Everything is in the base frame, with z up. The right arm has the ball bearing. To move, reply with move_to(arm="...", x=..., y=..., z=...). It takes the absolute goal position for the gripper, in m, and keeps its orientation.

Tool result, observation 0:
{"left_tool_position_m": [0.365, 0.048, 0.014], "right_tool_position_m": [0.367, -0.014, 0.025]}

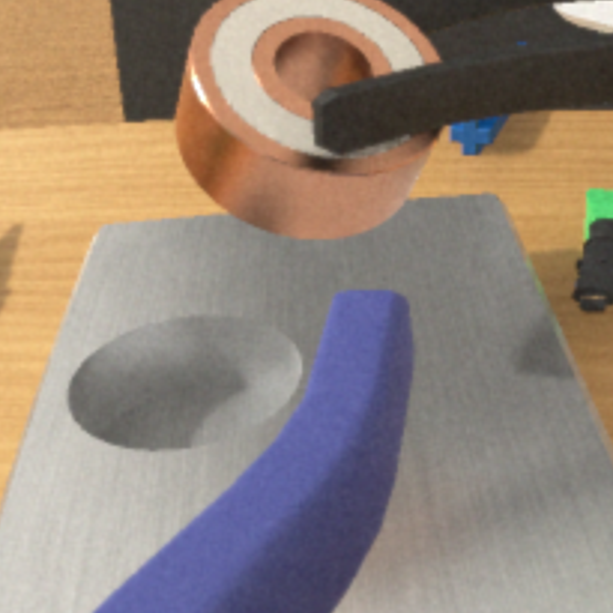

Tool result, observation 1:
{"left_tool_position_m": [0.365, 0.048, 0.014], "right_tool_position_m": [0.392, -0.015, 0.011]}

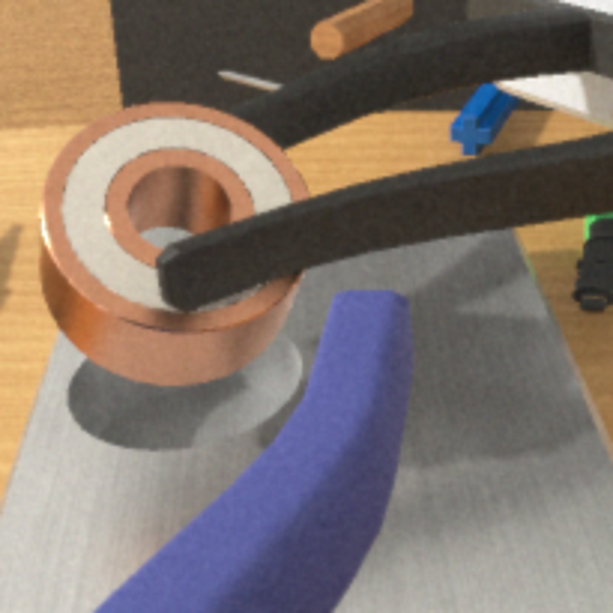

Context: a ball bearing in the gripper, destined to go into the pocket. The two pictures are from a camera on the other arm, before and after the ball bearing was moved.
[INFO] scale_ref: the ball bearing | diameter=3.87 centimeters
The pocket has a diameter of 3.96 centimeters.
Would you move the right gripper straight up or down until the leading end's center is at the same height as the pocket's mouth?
move_to(arm="right", x=0.392, y=-0.015, z=-0.011)

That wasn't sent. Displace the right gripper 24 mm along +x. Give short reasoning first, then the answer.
Now at [0.392, -0.015, 0.011]
Move by [0.024, 0.000, 0.000]
x: 0.392 + 0.024 = 0.416
y: -0.015 + 0.000 = -0.015
z: 0.011 + 0.000 = 0.011
=> move_to(arm="right", x=0.416, y=-0.015, z=0.011)
